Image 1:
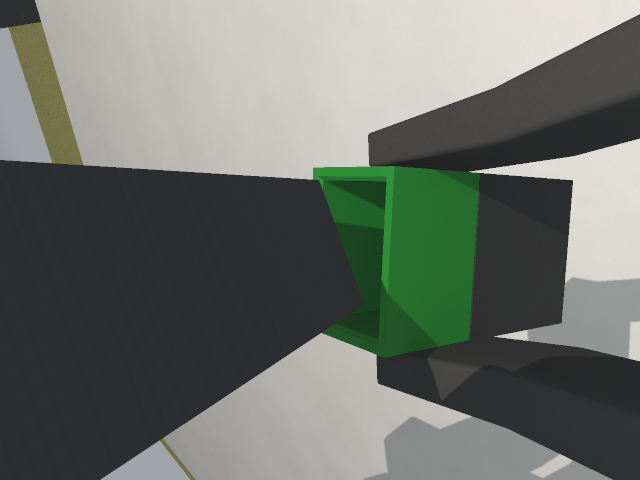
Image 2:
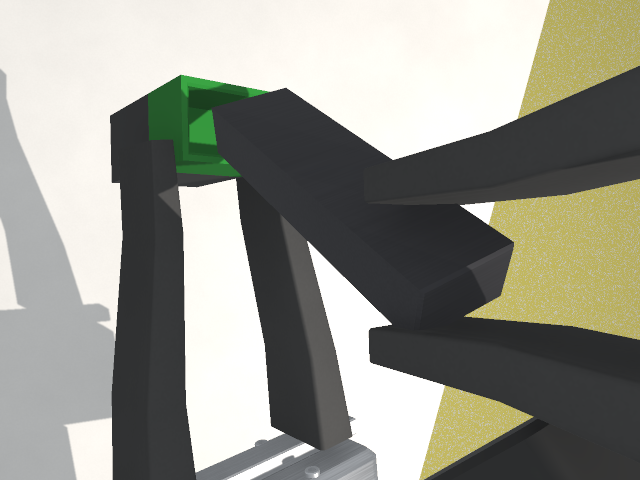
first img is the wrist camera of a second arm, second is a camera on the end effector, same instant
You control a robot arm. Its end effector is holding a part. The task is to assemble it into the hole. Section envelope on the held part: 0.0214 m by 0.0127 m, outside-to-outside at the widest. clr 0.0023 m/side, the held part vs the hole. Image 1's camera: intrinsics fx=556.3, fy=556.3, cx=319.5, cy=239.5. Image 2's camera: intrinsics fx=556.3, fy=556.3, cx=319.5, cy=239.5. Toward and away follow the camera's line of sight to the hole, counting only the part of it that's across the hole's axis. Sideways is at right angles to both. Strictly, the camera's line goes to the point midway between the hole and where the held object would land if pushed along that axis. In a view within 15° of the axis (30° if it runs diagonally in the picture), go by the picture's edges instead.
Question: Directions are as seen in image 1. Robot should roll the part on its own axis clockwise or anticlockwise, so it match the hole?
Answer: clockwise
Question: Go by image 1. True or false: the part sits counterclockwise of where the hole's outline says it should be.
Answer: True.
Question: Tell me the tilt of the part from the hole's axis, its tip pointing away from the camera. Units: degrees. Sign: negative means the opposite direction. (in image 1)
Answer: 33
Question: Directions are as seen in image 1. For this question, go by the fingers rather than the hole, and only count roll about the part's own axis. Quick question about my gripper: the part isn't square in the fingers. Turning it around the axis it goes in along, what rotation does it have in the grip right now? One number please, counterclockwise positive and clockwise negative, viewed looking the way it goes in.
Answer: 23°
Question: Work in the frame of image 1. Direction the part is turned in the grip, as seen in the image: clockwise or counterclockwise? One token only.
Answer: counterclockwise
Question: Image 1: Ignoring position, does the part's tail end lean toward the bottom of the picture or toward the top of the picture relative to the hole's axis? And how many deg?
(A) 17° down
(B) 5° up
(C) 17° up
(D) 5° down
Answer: D
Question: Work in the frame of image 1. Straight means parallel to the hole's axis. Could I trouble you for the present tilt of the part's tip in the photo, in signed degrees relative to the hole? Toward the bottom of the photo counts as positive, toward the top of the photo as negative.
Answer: -5°
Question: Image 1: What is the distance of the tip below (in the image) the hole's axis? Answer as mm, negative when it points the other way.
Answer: -0.5
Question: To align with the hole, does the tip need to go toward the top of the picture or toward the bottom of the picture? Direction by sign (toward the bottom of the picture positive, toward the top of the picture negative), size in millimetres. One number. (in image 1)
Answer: 0.5
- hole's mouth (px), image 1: (346, 255)
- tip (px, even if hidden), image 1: (309, 254)
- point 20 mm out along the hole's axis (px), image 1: (244, 259)
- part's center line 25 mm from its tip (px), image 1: (234, 274)
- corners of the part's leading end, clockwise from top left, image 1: (260, 209), (318, 185), (360, 301), (300, 321)
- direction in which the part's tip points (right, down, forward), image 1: [0.35, -0.08, 0.93]
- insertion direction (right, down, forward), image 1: [0.81, -0.02, 0.59]
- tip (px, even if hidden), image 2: (251, 119)
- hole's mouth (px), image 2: (233, 124)
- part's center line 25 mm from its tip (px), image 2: (300, 159)
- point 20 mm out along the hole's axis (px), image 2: (276, 109)
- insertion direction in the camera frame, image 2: [-0.64, 0.03, 0.77]
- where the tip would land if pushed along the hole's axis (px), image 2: (235, 124)
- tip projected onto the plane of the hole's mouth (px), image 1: (346, 252)
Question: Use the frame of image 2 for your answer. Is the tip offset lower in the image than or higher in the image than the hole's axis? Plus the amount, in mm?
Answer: lower, 0.2 mm
